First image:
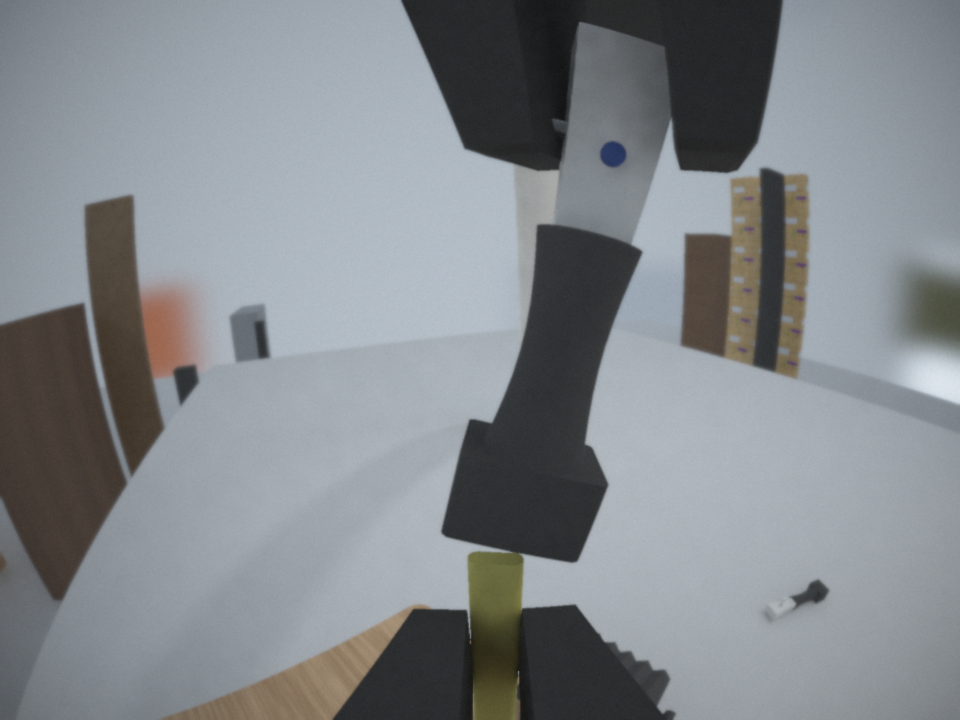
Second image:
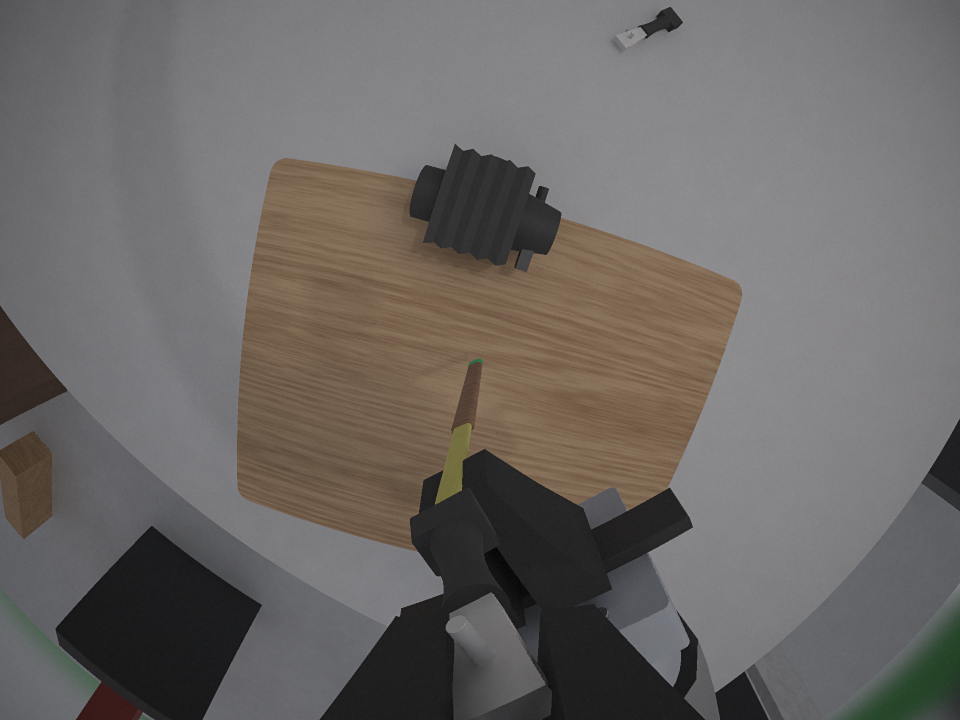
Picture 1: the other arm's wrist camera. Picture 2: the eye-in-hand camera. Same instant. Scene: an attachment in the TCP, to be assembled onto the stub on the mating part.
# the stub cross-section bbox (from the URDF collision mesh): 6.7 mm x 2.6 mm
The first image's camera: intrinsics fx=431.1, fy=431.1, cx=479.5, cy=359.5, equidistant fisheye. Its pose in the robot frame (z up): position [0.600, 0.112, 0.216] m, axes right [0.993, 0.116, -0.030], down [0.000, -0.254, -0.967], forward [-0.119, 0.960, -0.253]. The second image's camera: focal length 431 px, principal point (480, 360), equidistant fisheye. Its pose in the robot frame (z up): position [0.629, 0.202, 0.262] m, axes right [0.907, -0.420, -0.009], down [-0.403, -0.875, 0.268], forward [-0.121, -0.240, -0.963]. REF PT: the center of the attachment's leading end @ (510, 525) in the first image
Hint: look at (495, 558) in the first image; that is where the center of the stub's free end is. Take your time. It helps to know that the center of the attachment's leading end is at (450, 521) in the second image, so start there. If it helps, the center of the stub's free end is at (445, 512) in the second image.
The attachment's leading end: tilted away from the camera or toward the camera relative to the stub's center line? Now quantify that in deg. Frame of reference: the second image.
Away, 8°
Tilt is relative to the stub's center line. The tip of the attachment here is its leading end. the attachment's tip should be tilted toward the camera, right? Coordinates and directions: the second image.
yes
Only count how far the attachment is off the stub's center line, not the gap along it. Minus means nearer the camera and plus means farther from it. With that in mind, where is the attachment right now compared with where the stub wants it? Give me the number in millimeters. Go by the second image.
-1 mm
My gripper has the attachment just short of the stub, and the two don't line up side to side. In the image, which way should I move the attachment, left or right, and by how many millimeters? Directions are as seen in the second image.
Left, 1 mm
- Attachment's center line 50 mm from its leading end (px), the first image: (622, 79)
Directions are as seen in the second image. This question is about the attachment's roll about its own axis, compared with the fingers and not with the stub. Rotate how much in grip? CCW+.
-24°
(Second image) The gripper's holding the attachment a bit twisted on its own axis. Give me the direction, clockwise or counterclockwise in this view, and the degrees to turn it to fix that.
Clockwise, 24°
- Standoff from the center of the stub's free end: 5 mm
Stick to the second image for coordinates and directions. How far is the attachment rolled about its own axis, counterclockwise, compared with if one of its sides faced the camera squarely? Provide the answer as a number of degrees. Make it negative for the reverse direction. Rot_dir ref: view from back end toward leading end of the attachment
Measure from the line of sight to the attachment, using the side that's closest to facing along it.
16
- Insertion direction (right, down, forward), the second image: [0.03, -0.20, 0.98]
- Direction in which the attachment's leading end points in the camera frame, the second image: [-0.19, -0.10, 0.98]
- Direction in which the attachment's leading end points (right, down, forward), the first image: [-0.22, 0.95, 0.20]
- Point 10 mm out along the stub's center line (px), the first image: (495, 485)
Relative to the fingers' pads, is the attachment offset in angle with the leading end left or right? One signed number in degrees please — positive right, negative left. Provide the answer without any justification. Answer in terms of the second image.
-10
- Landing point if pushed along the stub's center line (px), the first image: (510, 558)
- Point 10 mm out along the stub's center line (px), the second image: (440, 537)
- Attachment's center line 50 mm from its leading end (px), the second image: (503, 695)
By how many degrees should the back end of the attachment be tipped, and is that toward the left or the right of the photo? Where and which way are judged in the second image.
11°, toward the left.
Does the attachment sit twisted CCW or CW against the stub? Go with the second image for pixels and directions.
It sits twisted 3° CCW.
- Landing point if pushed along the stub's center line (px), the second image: (452, 510)
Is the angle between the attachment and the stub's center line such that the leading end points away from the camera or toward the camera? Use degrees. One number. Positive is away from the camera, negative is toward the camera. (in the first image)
1
